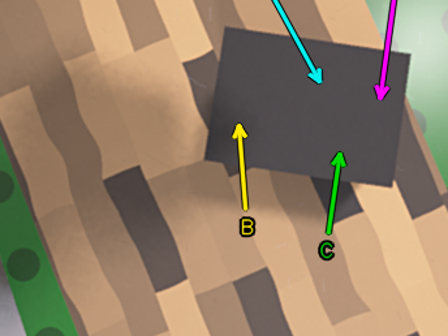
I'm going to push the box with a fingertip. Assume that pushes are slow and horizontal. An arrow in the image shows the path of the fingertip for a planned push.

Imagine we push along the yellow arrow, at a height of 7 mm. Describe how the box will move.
It slides, and turns clockwise by about 35° (seen from above).
